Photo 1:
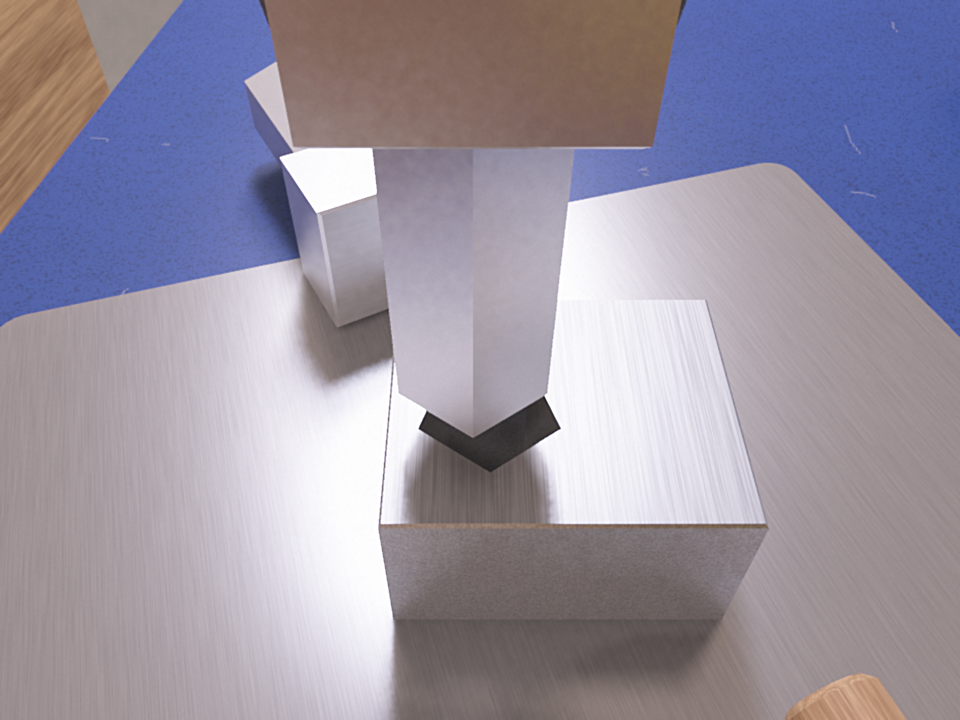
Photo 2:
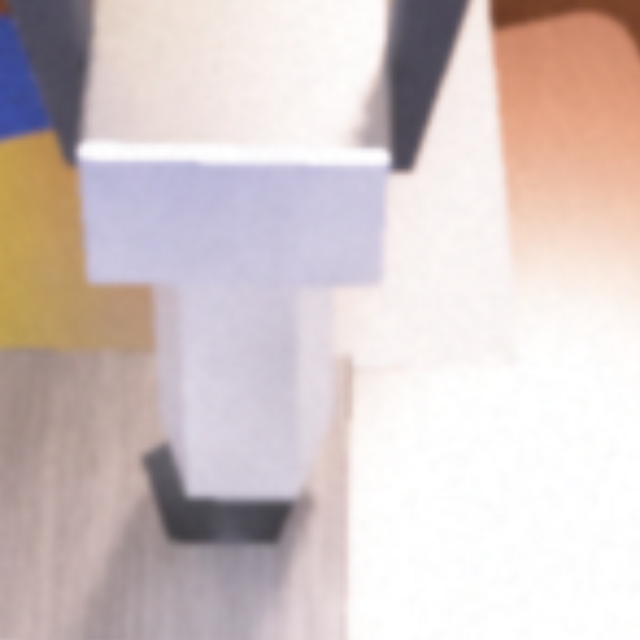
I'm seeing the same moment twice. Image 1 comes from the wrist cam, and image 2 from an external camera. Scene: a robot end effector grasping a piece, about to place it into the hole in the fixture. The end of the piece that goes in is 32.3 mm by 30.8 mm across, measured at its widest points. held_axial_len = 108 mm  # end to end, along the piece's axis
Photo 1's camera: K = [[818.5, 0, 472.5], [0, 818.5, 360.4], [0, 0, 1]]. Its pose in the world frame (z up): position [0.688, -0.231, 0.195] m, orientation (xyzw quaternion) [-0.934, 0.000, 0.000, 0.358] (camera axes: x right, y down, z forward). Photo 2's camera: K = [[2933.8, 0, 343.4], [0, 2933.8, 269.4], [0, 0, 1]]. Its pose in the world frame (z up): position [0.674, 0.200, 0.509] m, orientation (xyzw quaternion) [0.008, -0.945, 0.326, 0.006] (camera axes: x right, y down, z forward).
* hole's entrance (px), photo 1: (489, 410)
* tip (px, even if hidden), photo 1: (472, 377)
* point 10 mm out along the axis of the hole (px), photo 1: (489, 382)
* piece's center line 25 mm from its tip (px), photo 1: (472, 297)
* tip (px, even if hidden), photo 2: (245, 439)
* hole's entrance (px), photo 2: (225, 481)
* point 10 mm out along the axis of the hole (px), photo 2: (224, 451)
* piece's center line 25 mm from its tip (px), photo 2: (243, 359)
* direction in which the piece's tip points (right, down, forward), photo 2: [-0.02, 0.63, 0.78]
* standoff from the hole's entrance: 12.7 mm
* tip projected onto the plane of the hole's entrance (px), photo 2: (245, 478)
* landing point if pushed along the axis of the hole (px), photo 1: (472, 413)

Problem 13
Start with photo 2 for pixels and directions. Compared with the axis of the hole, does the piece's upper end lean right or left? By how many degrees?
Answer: 0°

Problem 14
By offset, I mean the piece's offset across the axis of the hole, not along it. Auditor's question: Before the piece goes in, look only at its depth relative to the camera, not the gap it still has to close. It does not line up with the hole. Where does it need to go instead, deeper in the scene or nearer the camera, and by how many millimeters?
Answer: Nearer the camera, 0.7 mm

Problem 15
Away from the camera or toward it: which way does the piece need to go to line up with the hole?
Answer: toward

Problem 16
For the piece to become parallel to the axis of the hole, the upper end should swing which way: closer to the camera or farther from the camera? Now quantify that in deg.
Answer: 1° closer
